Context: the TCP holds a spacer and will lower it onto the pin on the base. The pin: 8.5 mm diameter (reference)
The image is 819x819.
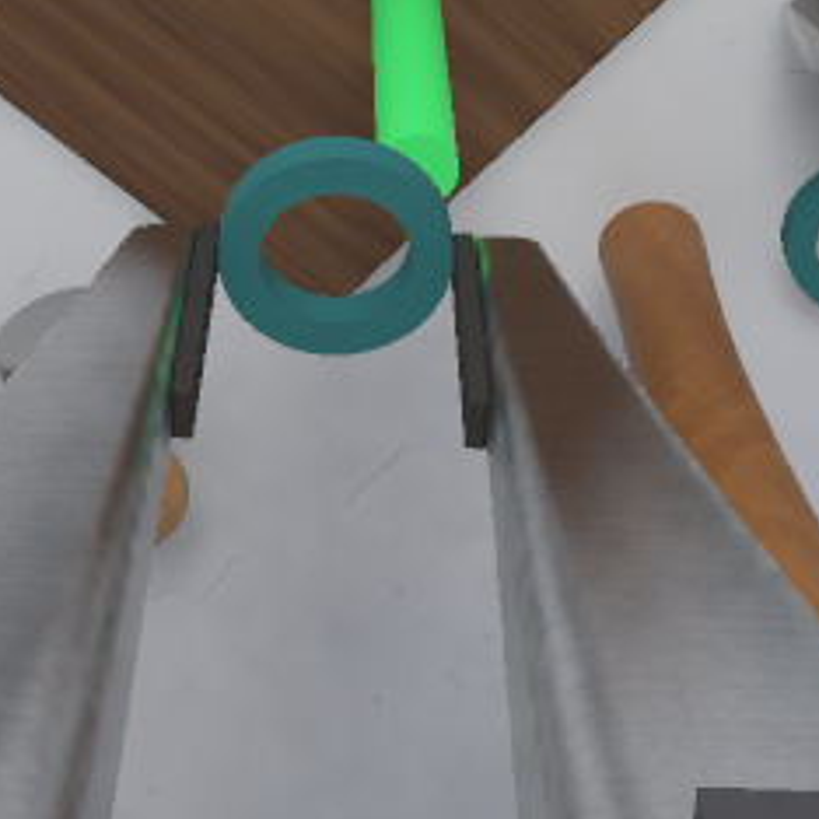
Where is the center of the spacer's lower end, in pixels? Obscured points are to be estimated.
(335, 234)
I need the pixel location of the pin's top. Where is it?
(417, 171)
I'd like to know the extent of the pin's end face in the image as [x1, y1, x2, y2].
[377, 135, 458, 206]
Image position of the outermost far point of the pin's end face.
(418, 206)
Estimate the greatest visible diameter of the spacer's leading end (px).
231 px
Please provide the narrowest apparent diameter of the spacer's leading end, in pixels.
193 px
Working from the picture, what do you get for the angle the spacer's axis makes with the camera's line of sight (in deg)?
33.8°
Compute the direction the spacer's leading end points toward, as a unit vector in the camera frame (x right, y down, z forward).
[-0.01, -0.42, 0.91]
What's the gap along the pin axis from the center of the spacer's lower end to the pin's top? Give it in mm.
10 mm
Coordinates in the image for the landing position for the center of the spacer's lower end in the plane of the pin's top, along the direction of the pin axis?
(336, 185)
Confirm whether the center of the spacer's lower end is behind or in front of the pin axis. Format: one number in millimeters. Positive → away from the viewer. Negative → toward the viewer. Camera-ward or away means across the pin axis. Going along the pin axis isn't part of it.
1
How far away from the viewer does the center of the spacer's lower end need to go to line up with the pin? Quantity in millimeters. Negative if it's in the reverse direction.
-1
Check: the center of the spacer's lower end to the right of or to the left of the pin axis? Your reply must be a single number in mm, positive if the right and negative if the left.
-9
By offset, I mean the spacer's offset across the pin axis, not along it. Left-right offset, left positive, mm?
9 mm
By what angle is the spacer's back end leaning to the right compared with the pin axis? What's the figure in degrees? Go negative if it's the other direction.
0.7
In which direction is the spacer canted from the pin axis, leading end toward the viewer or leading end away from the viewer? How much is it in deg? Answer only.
toward, 2.5°
